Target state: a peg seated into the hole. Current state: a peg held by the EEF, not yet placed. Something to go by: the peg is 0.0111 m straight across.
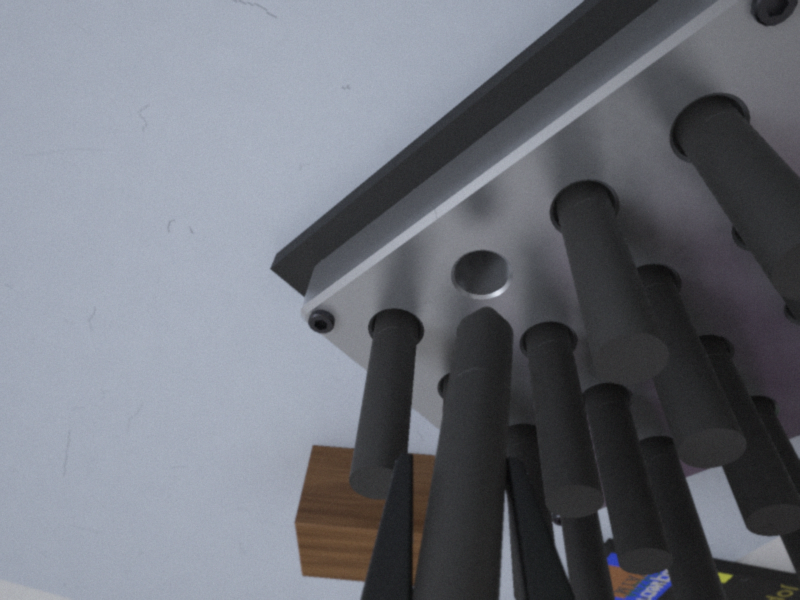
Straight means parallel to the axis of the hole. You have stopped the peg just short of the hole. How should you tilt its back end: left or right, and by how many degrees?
Right, 6°

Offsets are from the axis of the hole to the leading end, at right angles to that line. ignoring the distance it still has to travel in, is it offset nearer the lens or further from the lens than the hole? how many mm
nearer the lens, 4 mm

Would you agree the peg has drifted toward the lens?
Yes

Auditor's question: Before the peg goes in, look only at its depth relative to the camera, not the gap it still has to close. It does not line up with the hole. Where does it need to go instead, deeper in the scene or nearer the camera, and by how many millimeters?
Deeper in the scene, 4 mm

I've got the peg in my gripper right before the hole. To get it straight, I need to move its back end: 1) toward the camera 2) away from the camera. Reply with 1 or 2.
2

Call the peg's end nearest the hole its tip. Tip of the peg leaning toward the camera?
No

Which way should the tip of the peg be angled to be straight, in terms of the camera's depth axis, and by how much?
Toward the camera, 2°

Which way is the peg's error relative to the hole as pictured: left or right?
Right

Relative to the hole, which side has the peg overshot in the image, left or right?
Right

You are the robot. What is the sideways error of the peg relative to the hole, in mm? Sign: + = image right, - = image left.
+1 mm
